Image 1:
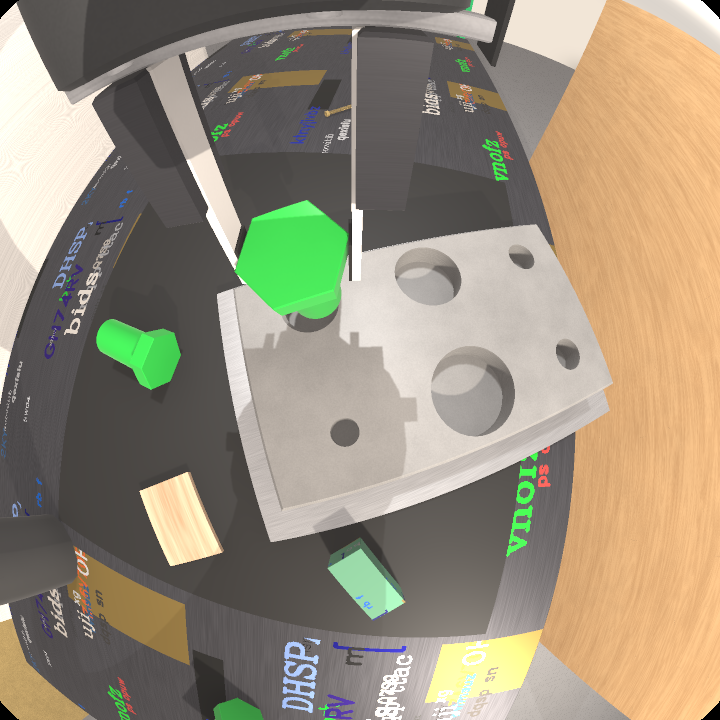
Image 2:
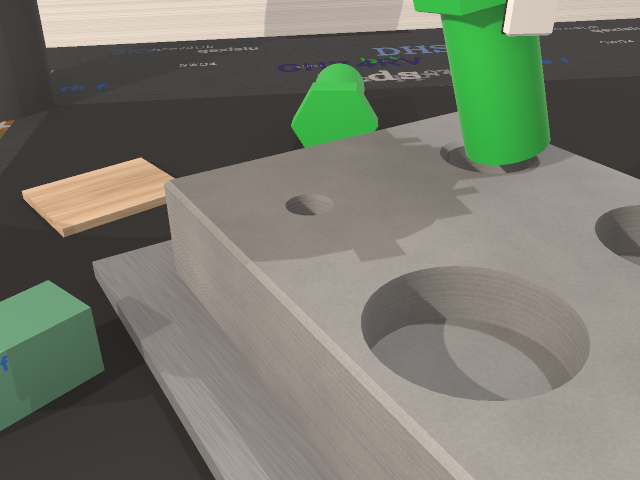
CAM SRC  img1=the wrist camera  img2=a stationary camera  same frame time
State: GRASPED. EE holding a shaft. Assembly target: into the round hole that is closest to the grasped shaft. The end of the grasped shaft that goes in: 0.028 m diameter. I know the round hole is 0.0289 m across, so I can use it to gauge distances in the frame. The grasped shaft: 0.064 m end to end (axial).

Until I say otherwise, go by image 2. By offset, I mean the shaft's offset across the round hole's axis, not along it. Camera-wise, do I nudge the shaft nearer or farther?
farther
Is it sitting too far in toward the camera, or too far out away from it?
Too far in toward the camera
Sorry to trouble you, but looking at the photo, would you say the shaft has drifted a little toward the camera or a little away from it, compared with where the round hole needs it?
toward
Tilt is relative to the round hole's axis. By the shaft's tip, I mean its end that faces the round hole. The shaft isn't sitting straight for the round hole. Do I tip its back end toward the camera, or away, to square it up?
Away
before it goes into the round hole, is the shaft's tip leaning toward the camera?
no
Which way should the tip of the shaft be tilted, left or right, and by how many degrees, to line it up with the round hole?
Left, 13 degrees
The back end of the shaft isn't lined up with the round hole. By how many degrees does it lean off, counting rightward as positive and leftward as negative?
-13°
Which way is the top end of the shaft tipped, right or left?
It's tipped left.
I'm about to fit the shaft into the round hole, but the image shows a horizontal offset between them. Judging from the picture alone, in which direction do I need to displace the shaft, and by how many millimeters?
Left, 5.9 mm.
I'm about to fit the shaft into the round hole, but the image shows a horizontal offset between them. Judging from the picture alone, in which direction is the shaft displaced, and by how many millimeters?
Right, 5.9 mm.
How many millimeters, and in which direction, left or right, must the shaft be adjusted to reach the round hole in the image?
5.9 mm, left
